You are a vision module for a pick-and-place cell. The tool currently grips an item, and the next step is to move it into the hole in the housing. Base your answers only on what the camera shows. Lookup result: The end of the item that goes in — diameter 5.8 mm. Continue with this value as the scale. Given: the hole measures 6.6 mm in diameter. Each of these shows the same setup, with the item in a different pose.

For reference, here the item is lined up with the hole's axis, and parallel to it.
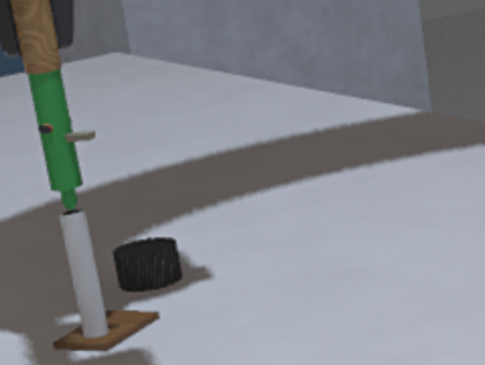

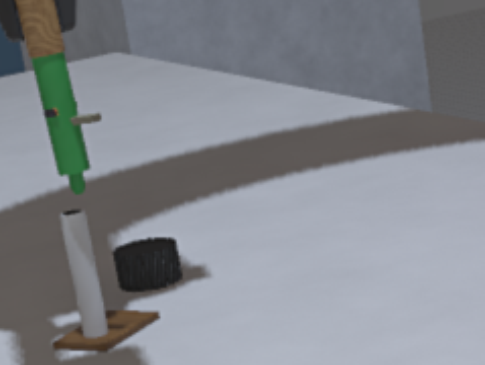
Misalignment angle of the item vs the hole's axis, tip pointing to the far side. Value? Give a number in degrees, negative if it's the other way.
-2
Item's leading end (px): (79, 193)
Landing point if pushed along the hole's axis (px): (83, 212)

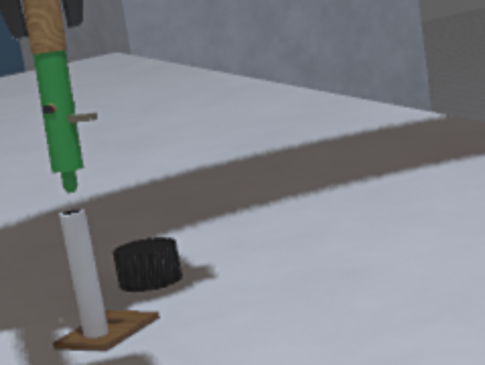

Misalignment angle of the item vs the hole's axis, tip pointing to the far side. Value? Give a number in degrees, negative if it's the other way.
-6
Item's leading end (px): (71, 192)
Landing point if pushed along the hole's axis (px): (75, 211)

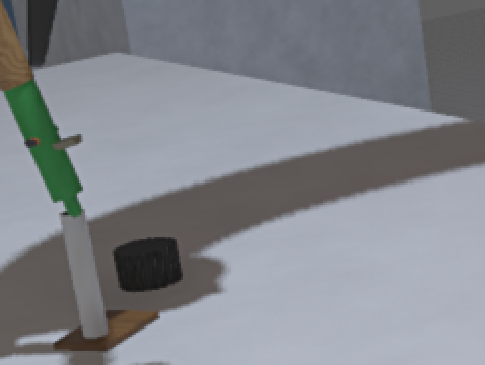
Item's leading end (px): (77, 215)
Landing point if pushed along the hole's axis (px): (78, 220)

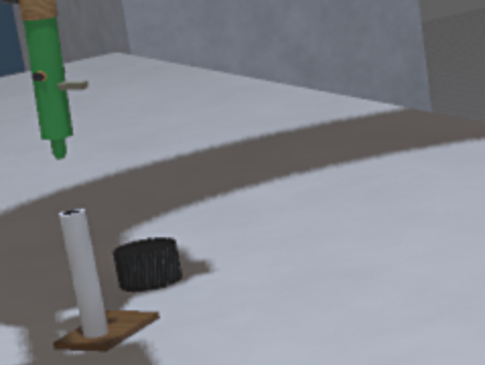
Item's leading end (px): (60, 158)
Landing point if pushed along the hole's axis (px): (70, 209)

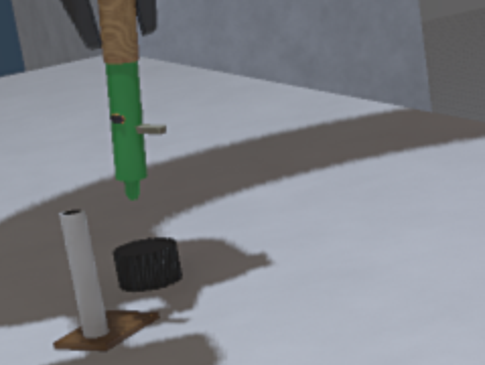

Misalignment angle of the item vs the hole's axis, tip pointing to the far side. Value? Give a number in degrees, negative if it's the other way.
2
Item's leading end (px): (133, 199)
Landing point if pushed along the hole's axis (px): (133, 200)

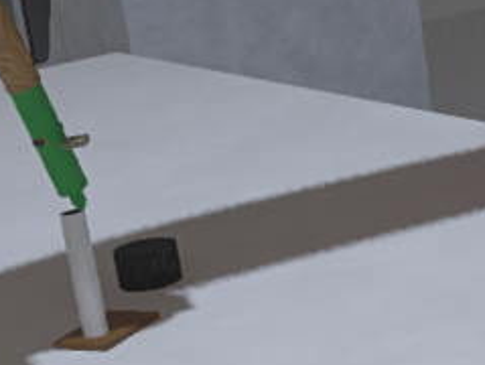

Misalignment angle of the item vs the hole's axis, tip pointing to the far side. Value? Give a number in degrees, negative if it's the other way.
10
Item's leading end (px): (82, 207)
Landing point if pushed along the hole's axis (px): (82, 209)
